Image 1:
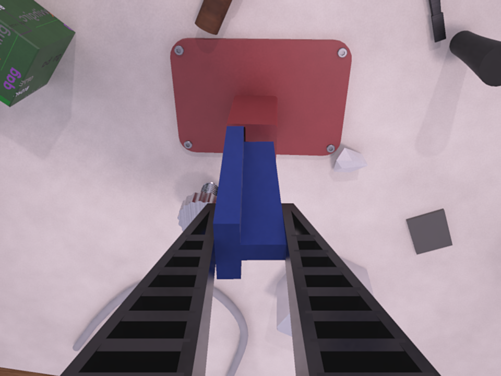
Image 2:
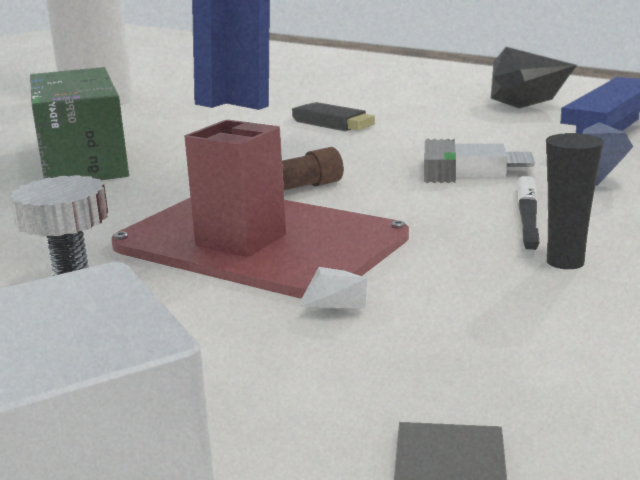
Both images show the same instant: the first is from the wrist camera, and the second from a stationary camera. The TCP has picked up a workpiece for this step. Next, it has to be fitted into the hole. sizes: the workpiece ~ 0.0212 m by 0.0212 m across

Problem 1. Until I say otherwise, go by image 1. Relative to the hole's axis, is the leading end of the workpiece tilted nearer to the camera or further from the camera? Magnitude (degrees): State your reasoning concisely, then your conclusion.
Leading end at (250, 147)
50 mm back along its center line: (250, 207)
If it were straight, that would be at (241, 210)
The difference has a component of 4.7 px nearer to the camera
At about 2.3 px/mm, that's 4.7 / 2.3 = 2.0 mm
Its rear end leans asin(2.0 / 50) = 2° that way, so its leading end points further from the camera
Final answer: further, 2°
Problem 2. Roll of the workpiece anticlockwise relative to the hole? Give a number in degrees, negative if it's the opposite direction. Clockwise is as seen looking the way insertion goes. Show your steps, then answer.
Across its leading end, its midline runs from (227, 147) to (273, 147)
Matched to the hole, that would run from (227, 147) to (273, 147)
So it's rolled about 0°
Final answer: 0
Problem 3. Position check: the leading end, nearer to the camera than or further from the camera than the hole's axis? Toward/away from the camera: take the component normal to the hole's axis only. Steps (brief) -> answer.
Image 1: leading end at (250, 147), hole at (251, 147)
Image 2: leading end at (238, 103), hole at (232, 131)
Let g be the gap along the axis, d the offset away from image 1's camera, and s the offset to the right in image 1
s ≈ -0.4 mm
In image 1 it looks 0.1 mm out along the axis: 0.45 g + 0.89 d = 0.1
In image 2 it looks 9.2 mm out along the axis: 0.97 g - 0.18 d - 0.19 s = 9.2
Solving: g = 8.6 mm, d = -4.2 mm
Final answer: nearer
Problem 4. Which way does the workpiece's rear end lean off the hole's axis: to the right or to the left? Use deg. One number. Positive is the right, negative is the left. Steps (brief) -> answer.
Leading end at (250, 147)
50 mm back along its center line: (250, 207)
If it were straight, that would be at (241, 210)
The difference has a component of 8.1 px to the right
At about 2.83 px/mm, that's 8.1 / 2.83 = 2.9 mm
Its rear end leans asin(2.9 / 50) = 3° that way, so its leading end points to the left
Final answer: 3
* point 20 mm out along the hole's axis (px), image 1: (248, 167)
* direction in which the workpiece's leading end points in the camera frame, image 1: [0.00, -0.51, 0.86]
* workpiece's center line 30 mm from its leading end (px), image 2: (238, 13)
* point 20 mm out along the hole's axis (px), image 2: (228, 72)
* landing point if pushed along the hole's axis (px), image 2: (240, 128)
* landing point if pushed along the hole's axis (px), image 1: (251, 139)
